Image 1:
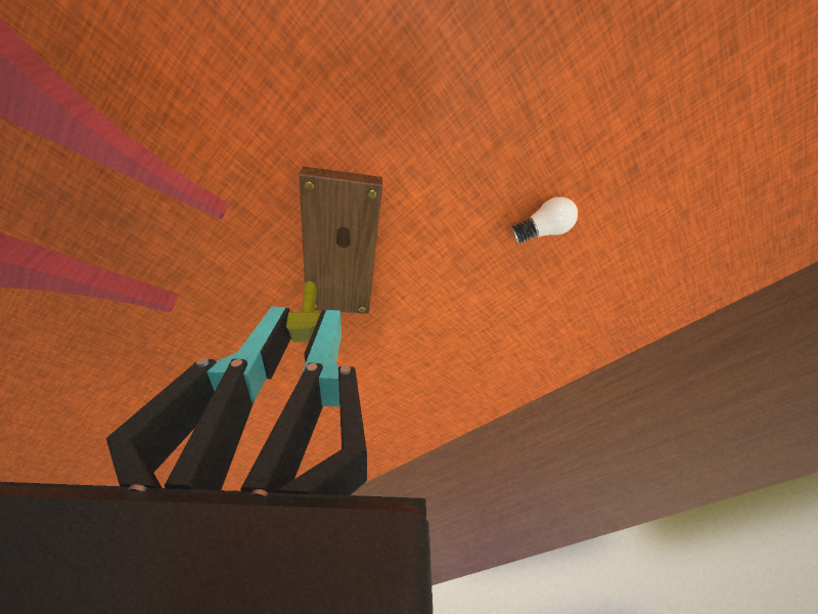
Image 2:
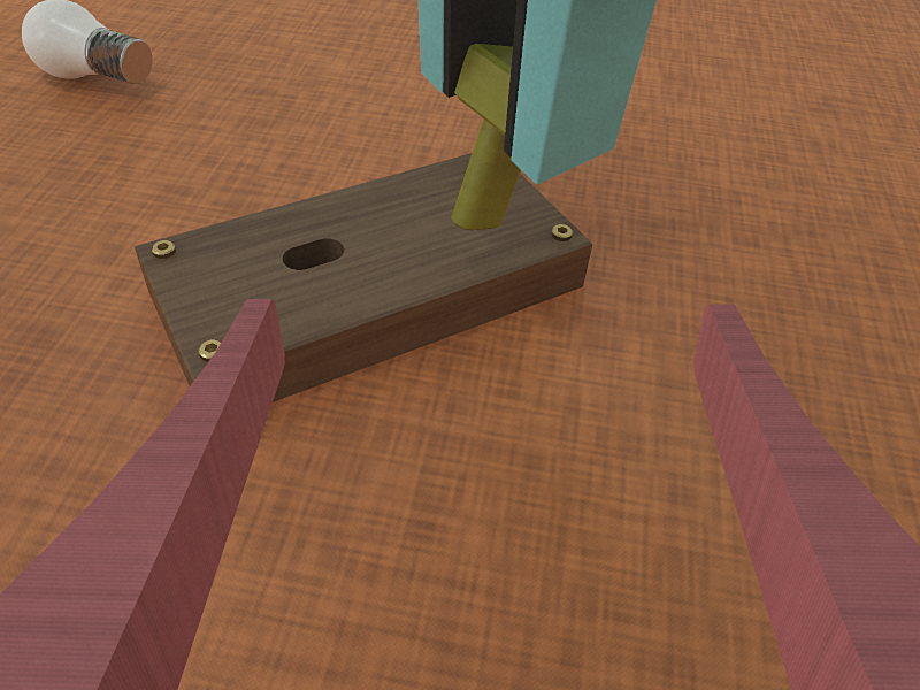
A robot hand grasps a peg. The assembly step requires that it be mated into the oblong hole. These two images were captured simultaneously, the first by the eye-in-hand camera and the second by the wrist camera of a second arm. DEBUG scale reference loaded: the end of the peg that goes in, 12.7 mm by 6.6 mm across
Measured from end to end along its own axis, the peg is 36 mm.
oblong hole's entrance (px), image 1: (343, 237)
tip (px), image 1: (311, 286)
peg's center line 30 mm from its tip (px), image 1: (306, 326)
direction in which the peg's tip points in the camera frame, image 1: [-0.07, -0.83, 0.55]
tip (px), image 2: (475, 223)
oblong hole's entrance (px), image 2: (313, 254)
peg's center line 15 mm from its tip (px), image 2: (497, 161)
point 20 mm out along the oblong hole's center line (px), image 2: (305, 181)
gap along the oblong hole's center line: 11.4 mm
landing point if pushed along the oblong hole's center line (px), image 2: (472, 262)
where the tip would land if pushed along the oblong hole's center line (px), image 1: (313, 276)

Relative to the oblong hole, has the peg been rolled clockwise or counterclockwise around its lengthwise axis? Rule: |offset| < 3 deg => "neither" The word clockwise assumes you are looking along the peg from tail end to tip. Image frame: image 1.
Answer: counterclockwise

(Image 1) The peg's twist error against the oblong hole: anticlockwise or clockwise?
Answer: The twist error is anticlockwise.

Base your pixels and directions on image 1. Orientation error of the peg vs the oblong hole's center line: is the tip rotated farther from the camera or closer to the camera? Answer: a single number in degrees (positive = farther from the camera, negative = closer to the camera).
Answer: -16

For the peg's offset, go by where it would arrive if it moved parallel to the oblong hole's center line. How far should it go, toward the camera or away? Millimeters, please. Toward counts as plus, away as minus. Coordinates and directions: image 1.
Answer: +34.0 mm

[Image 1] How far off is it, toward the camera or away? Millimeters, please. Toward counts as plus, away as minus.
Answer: -34.0 mm

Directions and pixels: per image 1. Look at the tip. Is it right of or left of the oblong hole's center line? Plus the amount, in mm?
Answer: left, 13.1 mm

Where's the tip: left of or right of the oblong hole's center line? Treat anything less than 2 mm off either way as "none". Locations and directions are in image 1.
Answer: left

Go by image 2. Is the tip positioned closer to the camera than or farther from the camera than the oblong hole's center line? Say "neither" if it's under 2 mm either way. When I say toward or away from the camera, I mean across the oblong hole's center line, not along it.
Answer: closer

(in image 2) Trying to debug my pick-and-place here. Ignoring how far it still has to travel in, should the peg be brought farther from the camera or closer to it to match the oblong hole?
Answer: Farther
